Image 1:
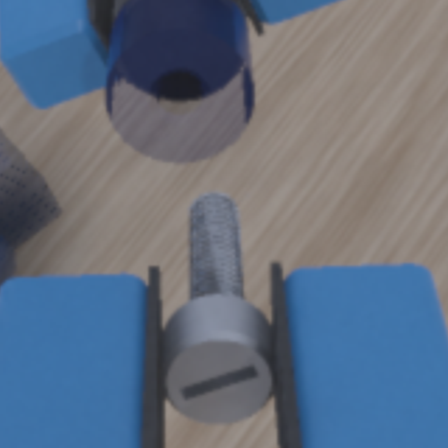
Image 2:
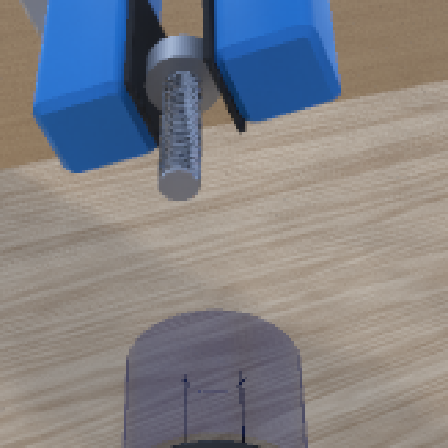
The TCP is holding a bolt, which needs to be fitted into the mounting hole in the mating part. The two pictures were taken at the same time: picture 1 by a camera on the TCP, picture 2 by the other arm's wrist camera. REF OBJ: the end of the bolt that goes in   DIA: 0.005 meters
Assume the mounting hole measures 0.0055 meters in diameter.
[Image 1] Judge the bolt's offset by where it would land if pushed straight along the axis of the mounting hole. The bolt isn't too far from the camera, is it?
No, it isn't.
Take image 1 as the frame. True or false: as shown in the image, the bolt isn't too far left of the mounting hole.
True
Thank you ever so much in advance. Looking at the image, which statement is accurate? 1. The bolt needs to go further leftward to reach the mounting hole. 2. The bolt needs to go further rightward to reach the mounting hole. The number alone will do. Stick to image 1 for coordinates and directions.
1
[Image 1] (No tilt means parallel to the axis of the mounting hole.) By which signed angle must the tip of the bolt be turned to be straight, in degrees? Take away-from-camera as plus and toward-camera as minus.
+2.3°
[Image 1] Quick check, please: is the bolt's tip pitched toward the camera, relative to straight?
Yes
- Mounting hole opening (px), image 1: [180, 96]
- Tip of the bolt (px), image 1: [214, 212]
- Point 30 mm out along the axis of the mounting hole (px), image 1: [179, 249]
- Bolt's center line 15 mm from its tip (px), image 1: [217, 314]
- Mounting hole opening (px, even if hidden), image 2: [213, 368]
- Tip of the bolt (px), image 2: [178, 185]
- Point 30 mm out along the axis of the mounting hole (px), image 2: [210, 160]
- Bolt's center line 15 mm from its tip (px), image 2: [182, 103]
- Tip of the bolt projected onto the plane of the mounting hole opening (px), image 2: [176, 369]
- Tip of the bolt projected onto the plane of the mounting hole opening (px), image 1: [209, 86]
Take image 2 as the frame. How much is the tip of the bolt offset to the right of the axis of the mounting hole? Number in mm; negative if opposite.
-3.6
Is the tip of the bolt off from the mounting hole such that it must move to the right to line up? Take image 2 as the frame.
Yes
